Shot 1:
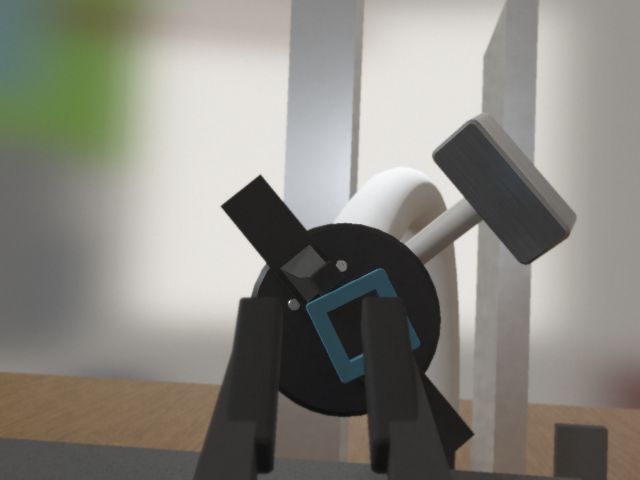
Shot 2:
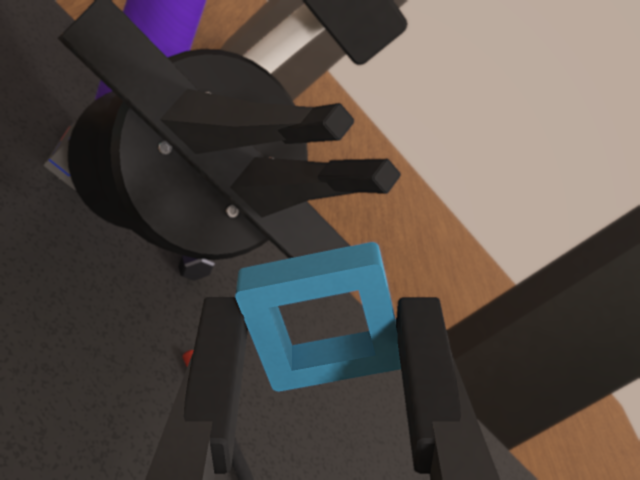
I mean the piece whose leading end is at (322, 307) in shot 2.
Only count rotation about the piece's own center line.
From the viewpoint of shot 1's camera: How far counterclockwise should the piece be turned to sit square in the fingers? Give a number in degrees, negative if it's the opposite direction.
13
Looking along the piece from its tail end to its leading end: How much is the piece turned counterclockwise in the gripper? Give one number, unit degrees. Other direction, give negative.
13
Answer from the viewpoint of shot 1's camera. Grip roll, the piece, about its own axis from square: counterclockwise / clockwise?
clockwise
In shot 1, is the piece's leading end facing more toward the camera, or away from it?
toward
